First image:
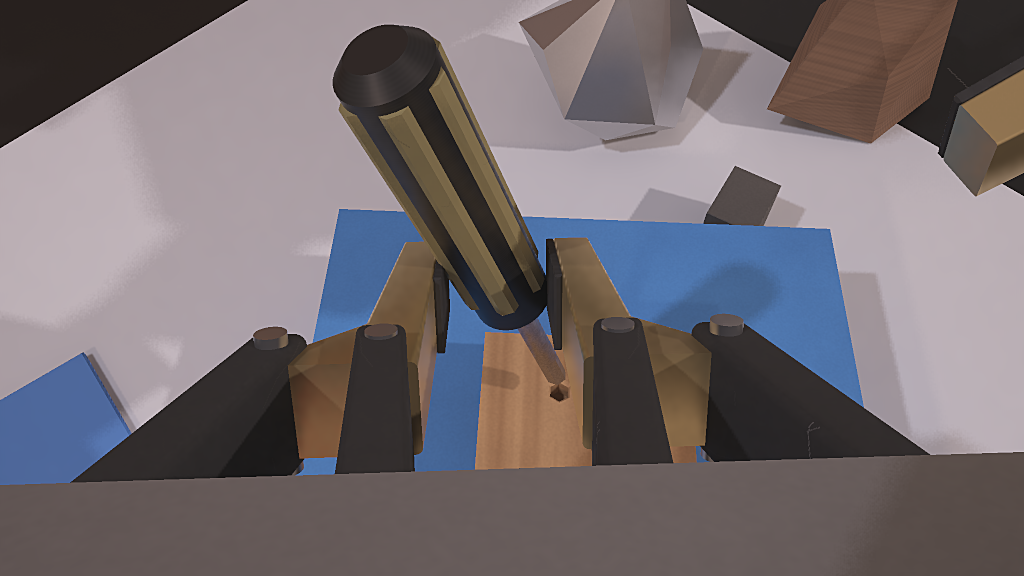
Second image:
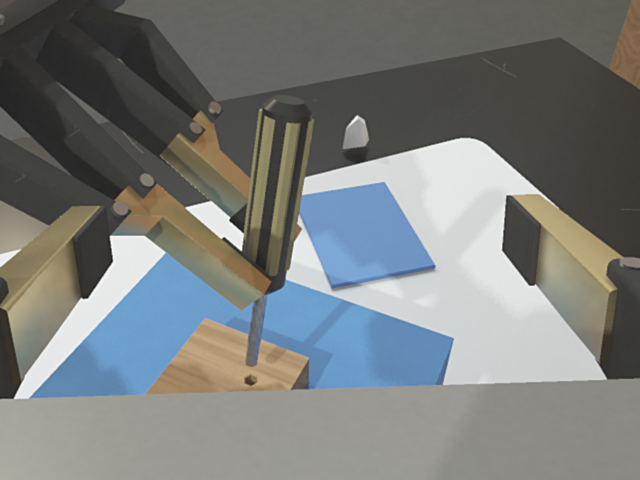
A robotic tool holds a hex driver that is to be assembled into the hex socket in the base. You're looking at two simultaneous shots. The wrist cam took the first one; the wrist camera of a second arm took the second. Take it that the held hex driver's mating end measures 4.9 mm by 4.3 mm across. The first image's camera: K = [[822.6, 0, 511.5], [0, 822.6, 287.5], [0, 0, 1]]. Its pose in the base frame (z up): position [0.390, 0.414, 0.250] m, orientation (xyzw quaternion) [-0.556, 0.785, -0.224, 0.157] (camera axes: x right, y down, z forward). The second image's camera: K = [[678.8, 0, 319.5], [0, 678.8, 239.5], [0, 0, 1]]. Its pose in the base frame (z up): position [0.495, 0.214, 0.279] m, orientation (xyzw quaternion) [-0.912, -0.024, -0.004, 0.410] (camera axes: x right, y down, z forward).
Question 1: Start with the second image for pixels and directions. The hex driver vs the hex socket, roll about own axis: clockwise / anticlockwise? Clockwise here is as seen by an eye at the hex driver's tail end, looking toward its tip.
Anticlockwise

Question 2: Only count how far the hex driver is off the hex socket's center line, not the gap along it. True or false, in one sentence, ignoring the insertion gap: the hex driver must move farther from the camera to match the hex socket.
False, it must not move farther from the camera.

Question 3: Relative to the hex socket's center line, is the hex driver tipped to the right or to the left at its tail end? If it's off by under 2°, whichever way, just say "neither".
Right

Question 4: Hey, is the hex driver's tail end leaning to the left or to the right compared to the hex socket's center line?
Right

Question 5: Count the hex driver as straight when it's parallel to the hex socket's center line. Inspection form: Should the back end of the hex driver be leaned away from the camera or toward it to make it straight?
The back end should be leaned 14° toward the camera.

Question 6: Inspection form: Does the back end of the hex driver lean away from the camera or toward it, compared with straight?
The back end leans 14° away from the camera.
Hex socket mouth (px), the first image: [559, 391]
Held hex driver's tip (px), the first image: [557, 376]
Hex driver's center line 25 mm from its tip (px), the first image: [528, 325]
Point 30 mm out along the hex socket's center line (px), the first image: [566, 333]
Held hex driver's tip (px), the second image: [250, 363]
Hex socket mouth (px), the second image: [250, 379]
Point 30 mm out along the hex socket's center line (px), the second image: [247, 328]
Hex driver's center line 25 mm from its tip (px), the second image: [258, 308]
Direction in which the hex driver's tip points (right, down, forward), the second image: [-0.16, 0.88, 0.44]
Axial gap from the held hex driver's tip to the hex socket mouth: 8.6 mm
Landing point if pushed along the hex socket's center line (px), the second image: [251, 377]
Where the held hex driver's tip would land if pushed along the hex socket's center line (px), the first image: [555, 391]
